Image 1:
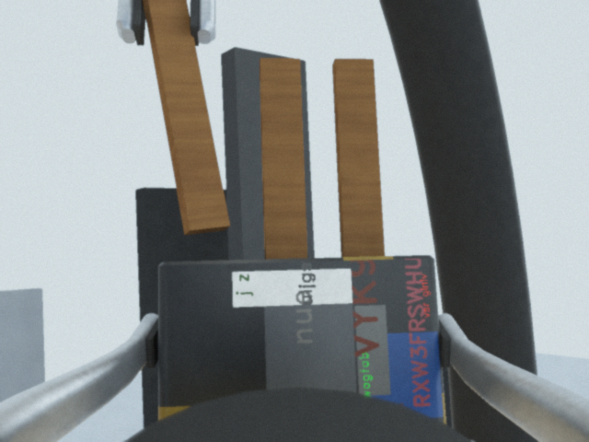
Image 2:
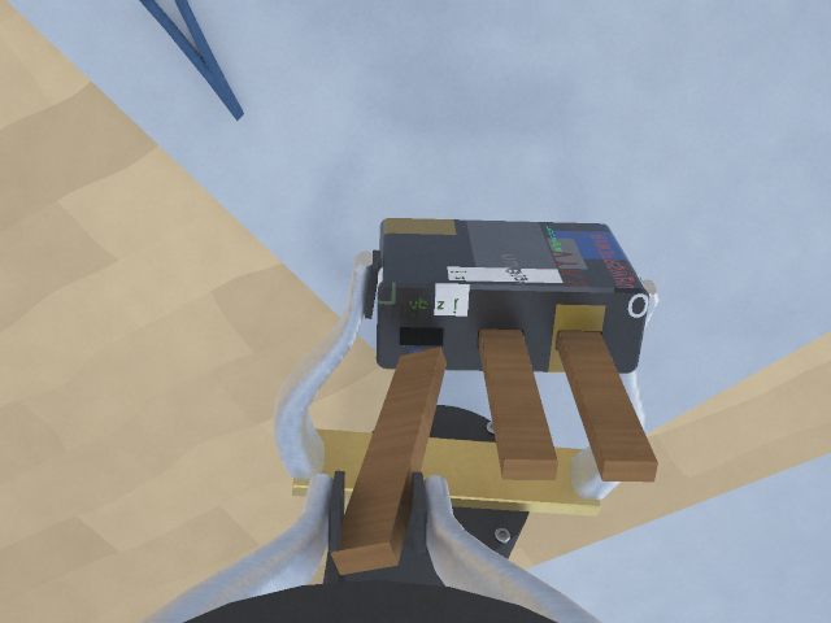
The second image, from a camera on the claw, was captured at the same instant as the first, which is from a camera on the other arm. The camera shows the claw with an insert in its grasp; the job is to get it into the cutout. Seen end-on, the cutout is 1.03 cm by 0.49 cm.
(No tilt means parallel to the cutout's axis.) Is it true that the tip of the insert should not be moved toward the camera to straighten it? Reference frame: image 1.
Yes

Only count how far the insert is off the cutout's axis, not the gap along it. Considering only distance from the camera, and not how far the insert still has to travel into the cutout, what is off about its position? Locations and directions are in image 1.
It is too close to the camera

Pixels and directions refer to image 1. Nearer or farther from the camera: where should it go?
farther

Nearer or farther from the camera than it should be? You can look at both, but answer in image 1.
nearer

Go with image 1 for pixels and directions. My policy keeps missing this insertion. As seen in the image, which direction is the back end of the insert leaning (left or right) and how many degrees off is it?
Left, 10 degrees

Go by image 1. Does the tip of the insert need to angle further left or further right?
Further left
